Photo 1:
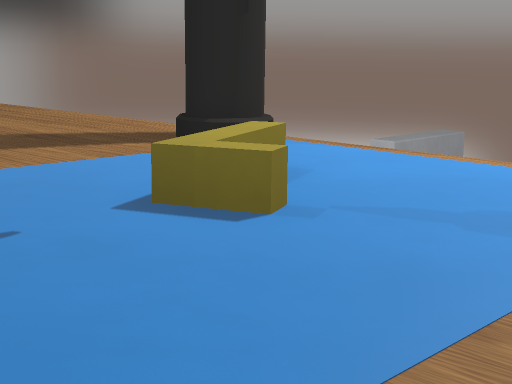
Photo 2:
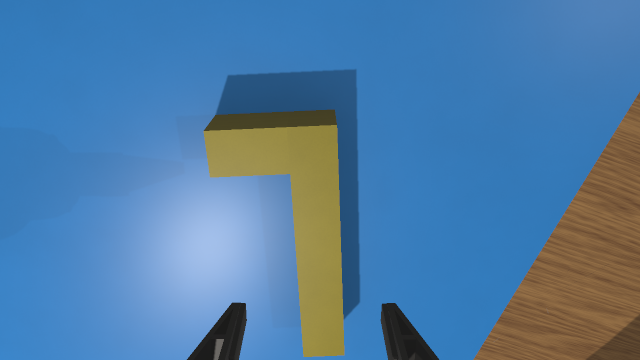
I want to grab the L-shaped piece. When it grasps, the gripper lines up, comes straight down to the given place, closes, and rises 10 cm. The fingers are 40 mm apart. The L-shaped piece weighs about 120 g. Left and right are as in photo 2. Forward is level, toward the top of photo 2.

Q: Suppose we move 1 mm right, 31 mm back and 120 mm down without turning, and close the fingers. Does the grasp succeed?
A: Yes
